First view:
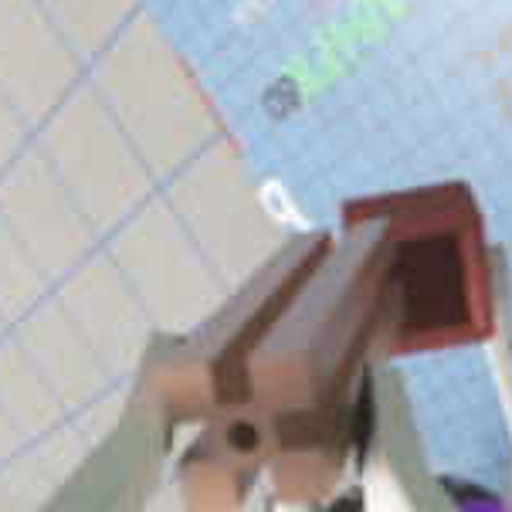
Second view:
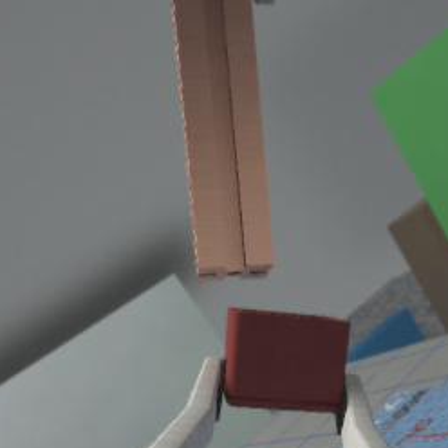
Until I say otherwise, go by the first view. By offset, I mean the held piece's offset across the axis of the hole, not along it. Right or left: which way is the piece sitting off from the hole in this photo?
left
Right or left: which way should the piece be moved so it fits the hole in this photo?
right
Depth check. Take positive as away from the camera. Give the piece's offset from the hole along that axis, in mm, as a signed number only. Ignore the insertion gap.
-10.0
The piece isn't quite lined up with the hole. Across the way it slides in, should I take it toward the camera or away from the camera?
away
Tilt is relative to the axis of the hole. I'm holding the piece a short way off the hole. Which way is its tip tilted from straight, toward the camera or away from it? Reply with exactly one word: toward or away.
away
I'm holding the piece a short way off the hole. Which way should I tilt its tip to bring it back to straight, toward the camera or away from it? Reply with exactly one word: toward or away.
toward
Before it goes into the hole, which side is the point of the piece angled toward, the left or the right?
It's angled toward the right.
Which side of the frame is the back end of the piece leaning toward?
Left
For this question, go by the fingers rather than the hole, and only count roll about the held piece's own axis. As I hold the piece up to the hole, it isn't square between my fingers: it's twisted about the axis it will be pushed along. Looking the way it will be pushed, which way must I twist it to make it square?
Clockwise
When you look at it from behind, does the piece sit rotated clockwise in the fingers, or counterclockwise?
counterclockwise
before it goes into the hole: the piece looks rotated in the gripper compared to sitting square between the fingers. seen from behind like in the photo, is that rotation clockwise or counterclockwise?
counterclockwise
